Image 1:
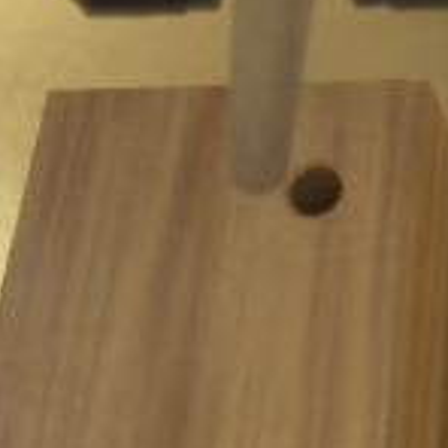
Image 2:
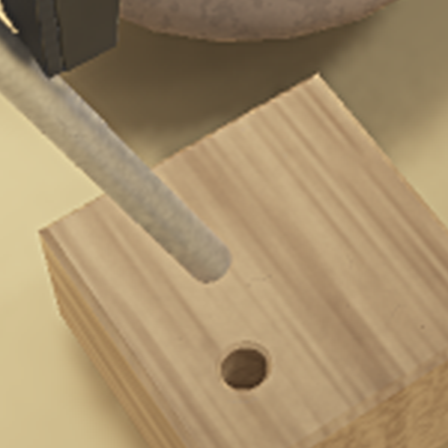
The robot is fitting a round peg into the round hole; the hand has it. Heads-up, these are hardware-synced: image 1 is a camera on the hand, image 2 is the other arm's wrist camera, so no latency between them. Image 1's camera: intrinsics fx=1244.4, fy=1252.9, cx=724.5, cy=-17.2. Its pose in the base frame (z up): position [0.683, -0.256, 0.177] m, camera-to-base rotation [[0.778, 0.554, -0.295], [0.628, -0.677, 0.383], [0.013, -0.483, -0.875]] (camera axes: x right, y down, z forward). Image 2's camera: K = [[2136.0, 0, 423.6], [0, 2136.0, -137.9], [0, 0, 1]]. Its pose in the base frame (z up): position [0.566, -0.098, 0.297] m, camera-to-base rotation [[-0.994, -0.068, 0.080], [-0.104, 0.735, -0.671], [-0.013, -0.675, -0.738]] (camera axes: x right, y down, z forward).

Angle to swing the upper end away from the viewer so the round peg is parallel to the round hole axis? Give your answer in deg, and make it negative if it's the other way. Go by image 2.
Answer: 3.9
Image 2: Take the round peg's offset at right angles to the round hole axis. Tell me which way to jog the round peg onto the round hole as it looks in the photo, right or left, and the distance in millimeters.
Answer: Right, 2.3 millimeters
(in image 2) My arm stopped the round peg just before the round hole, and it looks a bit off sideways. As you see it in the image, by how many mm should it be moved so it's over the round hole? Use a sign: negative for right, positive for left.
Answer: -2.3 mm
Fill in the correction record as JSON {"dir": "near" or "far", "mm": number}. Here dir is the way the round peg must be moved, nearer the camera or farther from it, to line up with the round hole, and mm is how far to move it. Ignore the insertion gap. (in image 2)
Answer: {"dir": "near", "mm": 4.6}
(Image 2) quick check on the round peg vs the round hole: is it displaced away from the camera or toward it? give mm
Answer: away from the camera, 4.6 mm
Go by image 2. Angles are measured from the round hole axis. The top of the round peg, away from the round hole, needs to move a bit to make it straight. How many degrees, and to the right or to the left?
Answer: 19.4° to the right
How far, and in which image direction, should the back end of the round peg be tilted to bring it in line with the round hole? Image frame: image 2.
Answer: 19.4° to the right
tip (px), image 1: [258, 168]
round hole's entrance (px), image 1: [314, 189]
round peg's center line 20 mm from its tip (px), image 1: [263, 111]
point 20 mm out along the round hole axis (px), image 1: [265, 128]
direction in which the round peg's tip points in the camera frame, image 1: [-0.34, 0.40, 0.85]
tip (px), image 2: [210, 262]
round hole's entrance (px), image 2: [243, 366]
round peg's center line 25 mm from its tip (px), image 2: [131, 184]
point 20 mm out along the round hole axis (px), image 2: [232, 292]
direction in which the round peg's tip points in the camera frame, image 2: [0.32, 0.54, 0.78]
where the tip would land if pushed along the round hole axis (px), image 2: [223, 341]
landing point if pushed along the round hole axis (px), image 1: [311, 228]
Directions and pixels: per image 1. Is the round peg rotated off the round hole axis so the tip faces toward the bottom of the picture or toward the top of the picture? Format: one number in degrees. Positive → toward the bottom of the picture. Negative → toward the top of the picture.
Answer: -3.6
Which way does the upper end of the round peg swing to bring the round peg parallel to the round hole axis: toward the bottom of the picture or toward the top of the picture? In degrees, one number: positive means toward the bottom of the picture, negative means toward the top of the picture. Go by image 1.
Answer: -3.6
